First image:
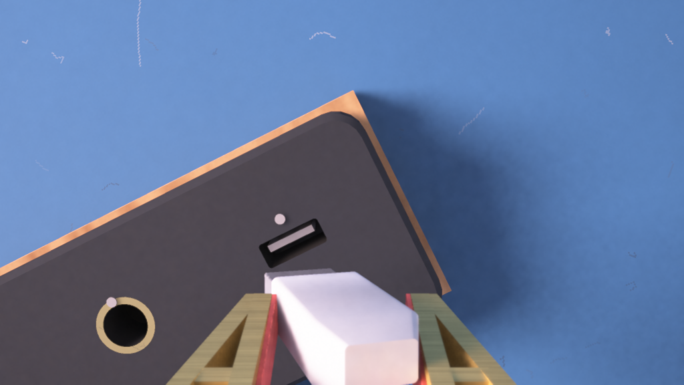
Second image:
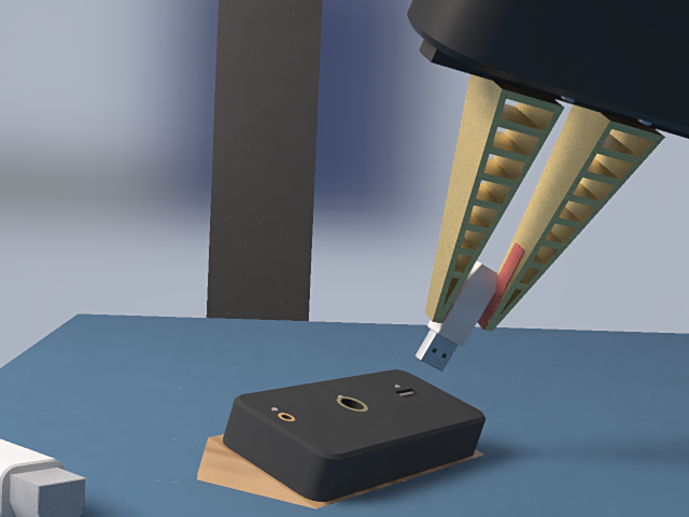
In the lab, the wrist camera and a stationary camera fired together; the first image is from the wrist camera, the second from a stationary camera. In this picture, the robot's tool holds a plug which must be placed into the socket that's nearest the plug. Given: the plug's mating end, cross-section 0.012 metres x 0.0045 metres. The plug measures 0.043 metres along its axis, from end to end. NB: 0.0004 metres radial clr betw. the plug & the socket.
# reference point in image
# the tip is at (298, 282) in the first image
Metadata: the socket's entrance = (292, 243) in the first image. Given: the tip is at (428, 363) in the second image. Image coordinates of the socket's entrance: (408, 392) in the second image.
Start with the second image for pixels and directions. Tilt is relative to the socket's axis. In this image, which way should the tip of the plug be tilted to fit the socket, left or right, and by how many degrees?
Right, 12 degrees

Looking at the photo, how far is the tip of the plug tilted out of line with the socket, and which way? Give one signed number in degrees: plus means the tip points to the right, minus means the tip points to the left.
-12°

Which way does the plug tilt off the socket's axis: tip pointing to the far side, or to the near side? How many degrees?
Near side, 12°

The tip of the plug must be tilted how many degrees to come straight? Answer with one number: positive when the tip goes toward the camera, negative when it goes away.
-12°

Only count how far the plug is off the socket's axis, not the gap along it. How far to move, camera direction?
2.0 mm away from the camera.

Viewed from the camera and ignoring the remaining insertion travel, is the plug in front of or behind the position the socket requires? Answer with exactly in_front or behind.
in_front

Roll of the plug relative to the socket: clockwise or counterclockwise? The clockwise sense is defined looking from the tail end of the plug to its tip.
Clockwise
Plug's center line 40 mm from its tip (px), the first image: (374, 356)
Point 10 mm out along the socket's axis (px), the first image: (289, 255)
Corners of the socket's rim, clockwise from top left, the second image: (394, 391), (412, 388), (422, 394), (404, 397)
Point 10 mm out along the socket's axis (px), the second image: (416, 369)
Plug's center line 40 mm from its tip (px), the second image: (482, 272)
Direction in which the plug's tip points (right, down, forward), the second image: [-0.50, 0.86, 0.03]
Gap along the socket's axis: 14.1 mm
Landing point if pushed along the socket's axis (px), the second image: (417, 397)
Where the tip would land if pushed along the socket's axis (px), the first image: (303, 262)
